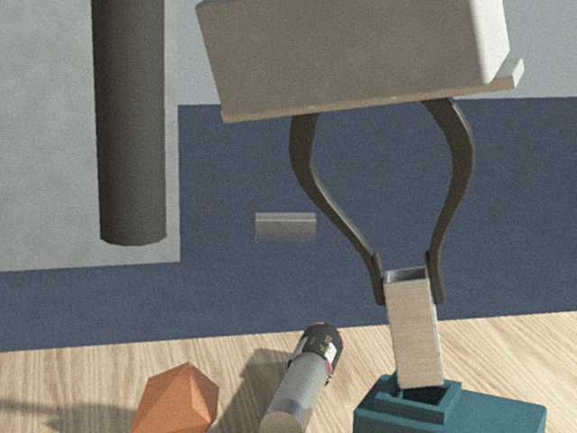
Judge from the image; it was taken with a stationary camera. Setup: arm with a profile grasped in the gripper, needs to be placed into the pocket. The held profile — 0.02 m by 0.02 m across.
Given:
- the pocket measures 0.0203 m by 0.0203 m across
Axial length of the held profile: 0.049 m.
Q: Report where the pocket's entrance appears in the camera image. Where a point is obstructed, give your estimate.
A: (419, 389)

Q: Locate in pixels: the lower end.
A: (421, 377)

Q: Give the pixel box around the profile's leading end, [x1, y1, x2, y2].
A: [398, 366, 444, 388]

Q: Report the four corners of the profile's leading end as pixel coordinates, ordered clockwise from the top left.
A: (400, 371), (443, 366), (444, 384), (398, 388)

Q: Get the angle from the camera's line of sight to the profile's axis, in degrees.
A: 67

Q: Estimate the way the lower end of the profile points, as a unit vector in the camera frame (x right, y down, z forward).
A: [0.17, 0.96, 0.21]

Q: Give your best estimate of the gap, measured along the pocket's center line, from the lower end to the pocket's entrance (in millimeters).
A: 4.7

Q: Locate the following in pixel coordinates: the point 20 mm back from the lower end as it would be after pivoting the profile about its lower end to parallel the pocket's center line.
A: (424, 336)

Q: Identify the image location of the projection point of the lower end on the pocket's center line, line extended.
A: (419, 380)

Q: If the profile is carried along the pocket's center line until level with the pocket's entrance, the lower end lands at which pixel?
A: (421, 387)

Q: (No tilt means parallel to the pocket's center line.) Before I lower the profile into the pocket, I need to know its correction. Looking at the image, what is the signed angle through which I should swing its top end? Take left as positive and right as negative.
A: -11°

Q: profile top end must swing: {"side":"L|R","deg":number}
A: {"side":"R","deg":11}

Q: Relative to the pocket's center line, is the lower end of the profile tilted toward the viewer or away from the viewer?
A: toward

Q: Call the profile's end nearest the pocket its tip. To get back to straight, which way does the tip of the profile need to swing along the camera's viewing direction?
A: Away from the camera

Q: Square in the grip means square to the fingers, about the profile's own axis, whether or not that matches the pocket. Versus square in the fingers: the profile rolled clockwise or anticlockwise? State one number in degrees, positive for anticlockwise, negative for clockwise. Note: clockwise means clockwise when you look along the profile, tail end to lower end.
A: +15

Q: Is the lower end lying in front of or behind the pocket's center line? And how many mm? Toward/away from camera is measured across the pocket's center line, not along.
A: 2.8 mm behind

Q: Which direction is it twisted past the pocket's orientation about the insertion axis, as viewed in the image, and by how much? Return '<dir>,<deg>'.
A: counterclockwise,15

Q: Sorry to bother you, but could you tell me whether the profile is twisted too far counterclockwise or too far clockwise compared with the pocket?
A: Counterclockwise
